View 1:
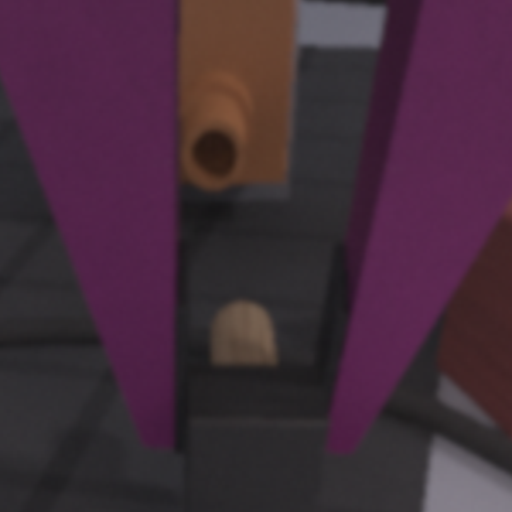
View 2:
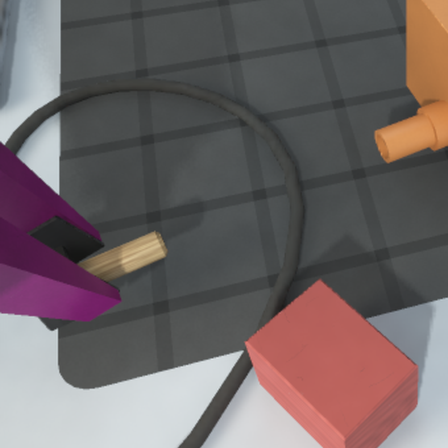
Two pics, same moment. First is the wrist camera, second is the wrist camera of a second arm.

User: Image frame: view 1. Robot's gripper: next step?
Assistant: Shift the held peg 4.3 mm to the left. Then slide it straight in.
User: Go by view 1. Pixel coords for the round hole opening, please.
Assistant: (213, 155)
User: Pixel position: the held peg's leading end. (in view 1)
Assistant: (240, 329)
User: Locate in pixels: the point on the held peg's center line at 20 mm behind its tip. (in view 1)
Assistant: (247, 402)
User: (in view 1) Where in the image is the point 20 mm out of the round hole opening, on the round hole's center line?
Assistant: (213, 191)
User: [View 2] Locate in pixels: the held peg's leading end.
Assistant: (163, 242)
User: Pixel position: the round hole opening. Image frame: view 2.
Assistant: (382, 146)
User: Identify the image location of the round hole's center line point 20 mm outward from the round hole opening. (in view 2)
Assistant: (328, 167)
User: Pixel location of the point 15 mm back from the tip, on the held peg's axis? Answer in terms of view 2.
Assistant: (114, 263)
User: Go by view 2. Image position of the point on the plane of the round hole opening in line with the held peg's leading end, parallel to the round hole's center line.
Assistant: (387, 155)
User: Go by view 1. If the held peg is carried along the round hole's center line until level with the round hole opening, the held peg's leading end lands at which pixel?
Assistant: (236, 155)
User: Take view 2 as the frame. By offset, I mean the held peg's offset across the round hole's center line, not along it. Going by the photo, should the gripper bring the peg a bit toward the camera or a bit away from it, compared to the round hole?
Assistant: A bit away from the camera, 2.6 mm.
